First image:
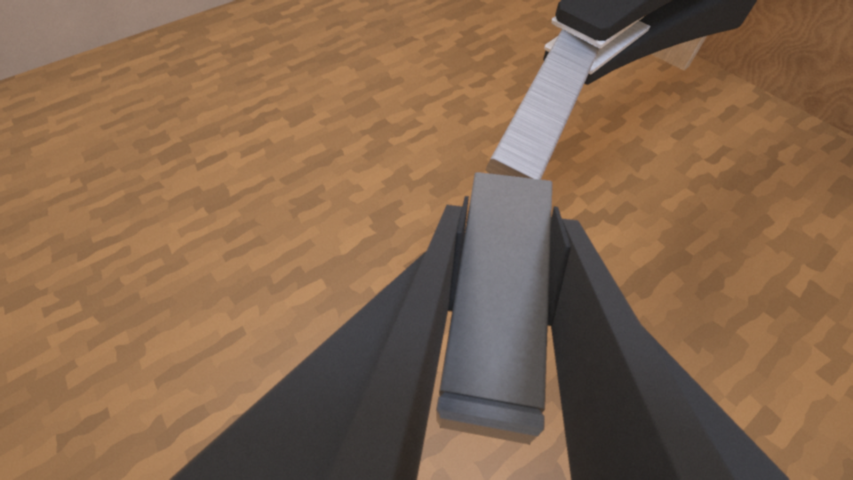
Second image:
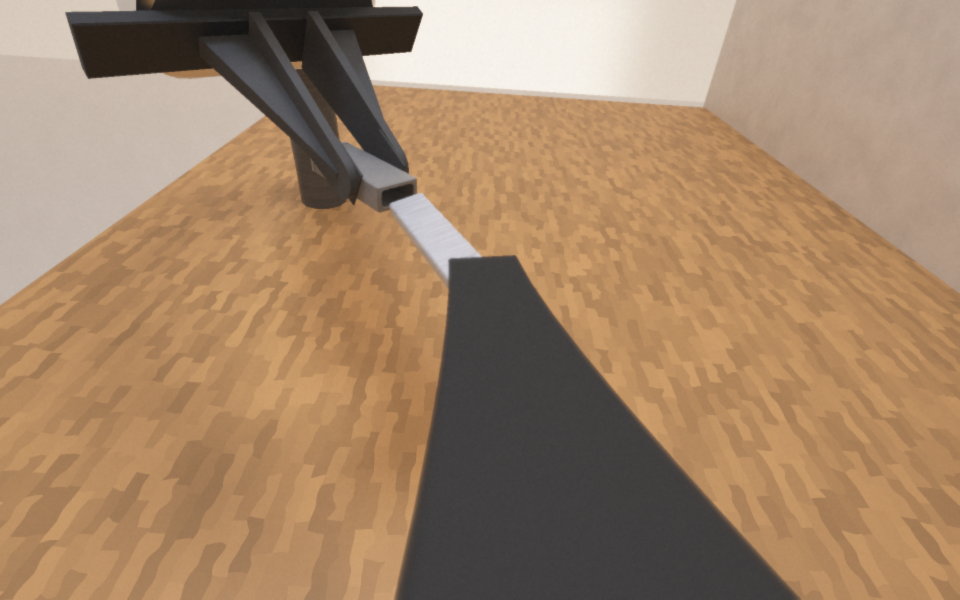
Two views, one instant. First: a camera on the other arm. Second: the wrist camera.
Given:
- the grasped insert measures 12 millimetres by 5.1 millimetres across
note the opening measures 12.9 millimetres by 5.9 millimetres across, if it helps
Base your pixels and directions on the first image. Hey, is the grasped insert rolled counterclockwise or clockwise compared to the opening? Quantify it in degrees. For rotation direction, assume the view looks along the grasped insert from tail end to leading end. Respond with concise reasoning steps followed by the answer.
Across its leading end, its midline runs from [487, 164] to [535, 188]
Matched to the opening, that would run from [486, 168] to [537, 184]
So it's rolled about 12° counterclockwise
Answer: Counterclockwise, 12°

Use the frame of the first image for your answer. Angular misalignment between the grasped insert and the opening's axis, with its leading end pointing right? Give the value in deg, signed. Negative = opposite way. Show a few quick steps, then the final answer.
Leading end at [511, 176]
50 mm back along its center line: [572, 55]
If it were straight, that would be at [524, 46]
The difference has a component of 48.5 px right
At about 3.63 px/mm, that's 48.5 / 3.63 = 13.4 mm
Its tail end leans asin(13.4 / 50) = 16° that way, so its leading end points left
Answer: -16

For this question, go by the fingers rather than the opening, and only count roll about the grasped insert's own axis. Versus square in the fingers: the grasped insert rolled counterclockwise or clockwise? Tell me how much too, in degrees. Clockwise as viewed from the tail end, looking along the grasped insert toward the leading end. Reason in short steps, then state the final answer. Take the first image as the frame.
Across its leading end, its midline runs from [487, 164] to [535, 188]
Square in the fingers, that would run from [486, 167] to [537, 185]
So it's rolled about 10° counterclockwise
Answer: Counterclockwise, 10°

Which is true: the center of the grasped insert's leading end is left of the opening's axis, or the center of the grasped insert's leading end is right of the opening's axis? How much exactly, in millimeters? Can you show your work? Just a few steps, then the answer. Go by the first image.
Leading end at [511, 176], opening at [510, 189]
Gap along the axis ≈ 5.2 mm
Pushed straight in, it lands at [509, 193]
Its miss has a component of 0.3 px left
Scale that way ≈ 4.68 px/mm
Offset = 0.3 / 4.68 = 0.1 mm
Answer: Left, 0.1 mm

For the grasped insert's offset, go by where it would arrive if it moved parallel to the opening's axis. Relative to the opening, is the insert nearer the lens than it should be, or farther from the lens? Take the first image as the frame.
Farther

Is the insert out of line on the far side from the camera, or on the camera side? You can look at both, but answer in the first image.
On the far side from the camera, 1.5 mm.
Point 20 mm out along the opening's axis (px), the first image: [516, 126]
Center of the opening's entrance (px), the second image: [398, 195]
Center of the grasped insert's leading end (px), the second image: [407, 204]
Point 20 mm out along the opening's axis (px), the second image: [434, 215]
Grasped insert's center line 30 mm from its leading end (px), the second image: [441, 244]
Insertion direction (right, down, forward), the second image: [-0.66, -0.45, 0.60]
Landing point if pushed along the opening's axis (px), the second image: [398, 199]

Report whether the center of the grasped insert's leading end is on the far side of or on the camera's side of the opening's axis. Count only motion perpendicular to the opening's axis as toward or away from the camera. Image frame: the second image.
Far side
